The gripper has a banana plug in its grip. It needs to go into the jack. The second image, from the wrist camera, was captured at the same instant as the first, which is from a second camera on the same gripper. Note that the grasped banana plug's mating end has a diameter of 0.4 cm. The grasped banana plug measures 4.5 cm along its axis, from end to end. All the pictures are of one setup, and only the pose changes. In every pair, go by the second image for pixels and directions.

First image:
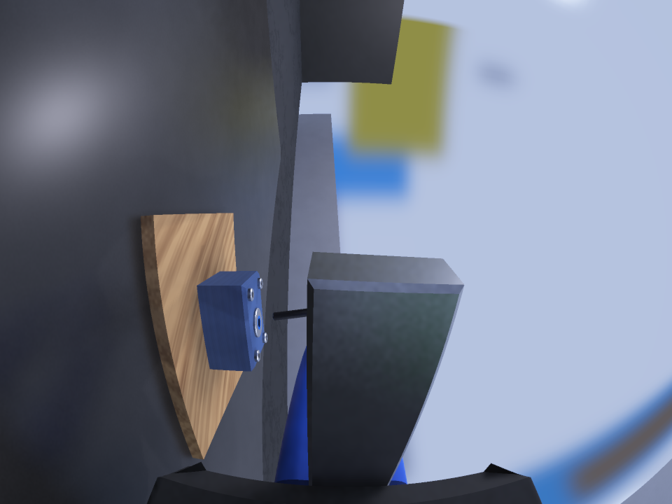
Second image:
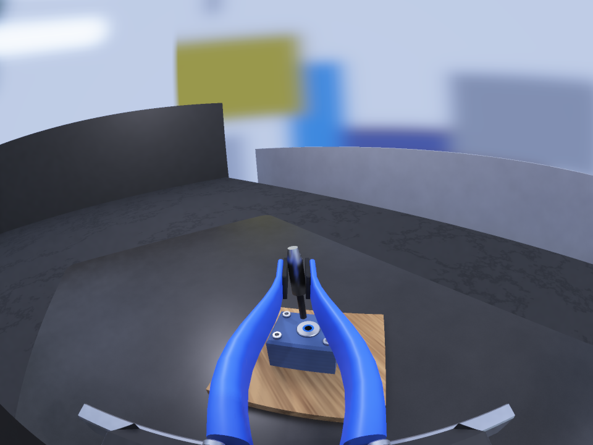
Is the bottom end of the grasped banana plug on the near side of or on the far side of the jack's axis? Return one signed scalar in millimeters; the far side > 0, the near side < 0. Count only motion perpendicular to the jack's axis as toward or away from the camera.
2
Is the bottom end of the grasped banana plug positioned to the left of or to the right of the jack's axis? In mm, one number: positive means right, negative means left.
-2
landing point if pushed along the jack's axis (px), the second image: (304, 326)

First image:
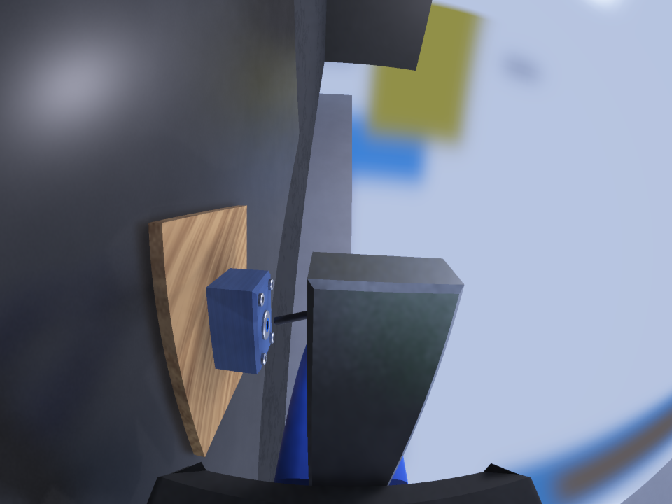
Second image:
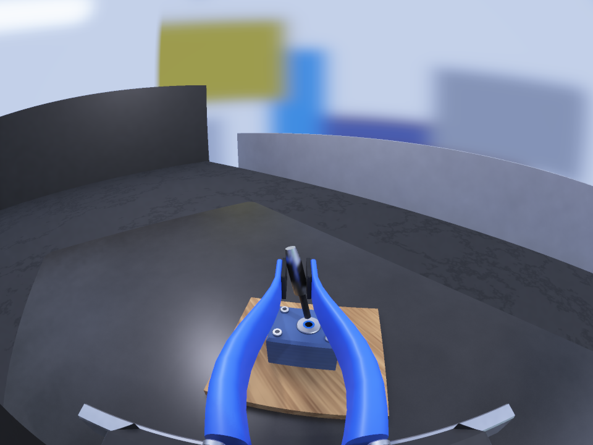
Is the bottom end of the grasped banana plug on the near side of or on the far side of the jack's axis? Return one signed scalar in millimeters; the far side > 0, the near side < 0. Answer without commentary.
3
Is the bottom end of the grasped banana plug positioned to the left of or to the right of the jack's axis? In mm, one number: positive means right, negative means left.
-1
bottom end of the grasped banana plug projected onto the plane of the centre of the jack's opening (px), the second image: (307, 321)

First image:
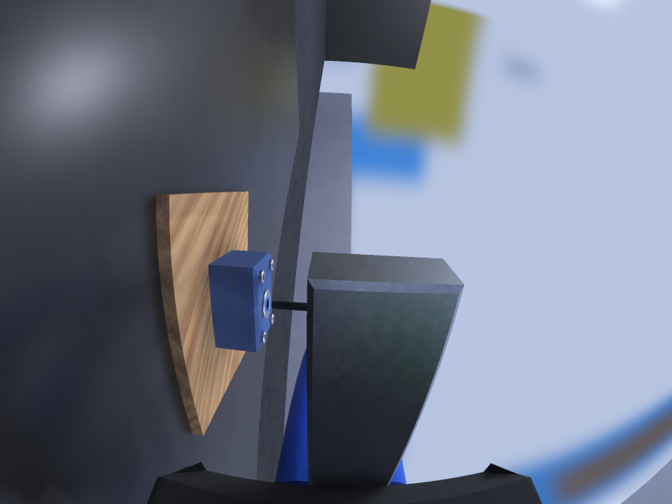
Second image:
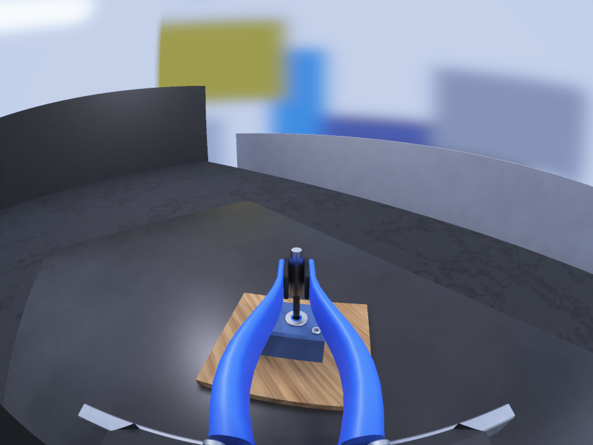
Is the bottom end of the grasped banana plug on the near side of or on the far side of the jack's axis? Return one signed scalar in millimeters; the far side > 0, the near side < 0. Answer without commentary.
0
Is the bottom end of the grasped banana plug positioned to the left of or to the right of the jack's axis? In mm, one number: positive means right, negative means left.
0
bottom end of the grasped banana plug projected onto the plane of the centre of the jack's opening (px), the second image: (296, 317)
